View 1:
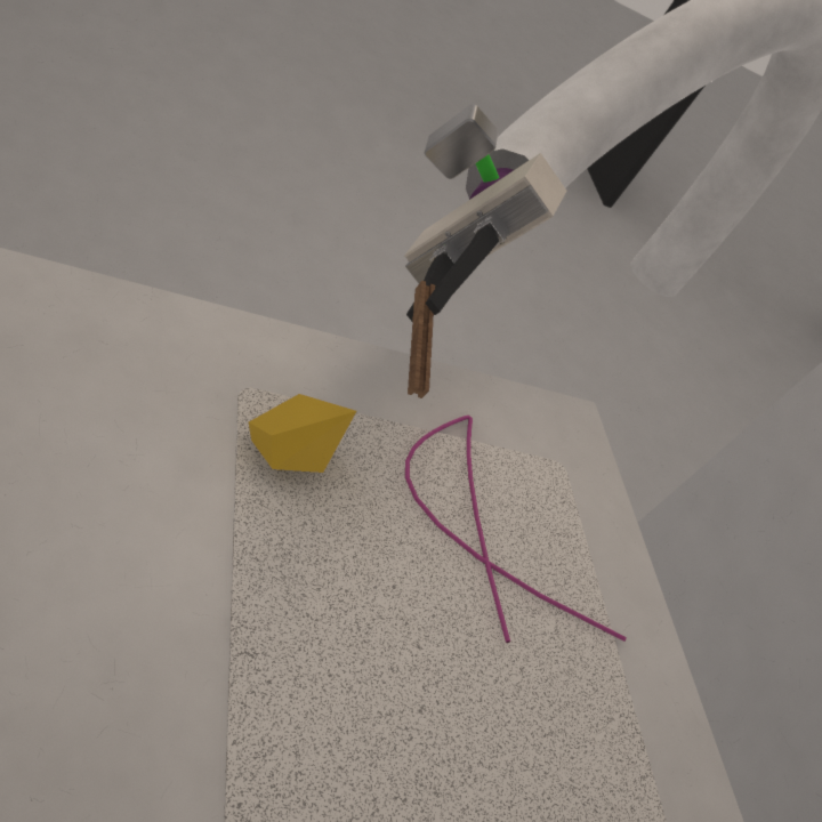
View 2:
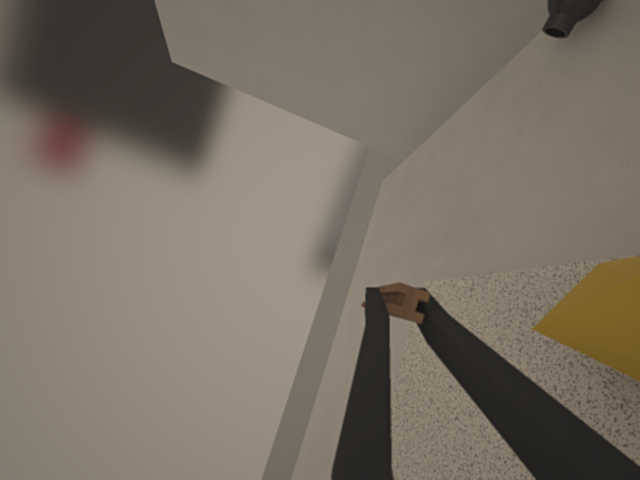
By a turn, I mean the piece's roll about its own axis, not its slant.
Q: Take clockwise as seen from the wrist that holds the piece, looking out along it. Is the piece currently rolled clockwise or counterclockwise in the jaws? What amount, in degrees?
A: Clockwise, 19°

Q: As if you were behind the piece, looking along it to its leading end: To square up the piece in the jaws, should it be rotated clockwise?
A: No

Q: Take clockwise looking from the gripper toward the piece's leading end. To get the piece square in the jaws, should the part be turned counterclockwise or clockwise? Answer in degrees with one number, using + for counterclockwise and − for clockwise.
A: 19
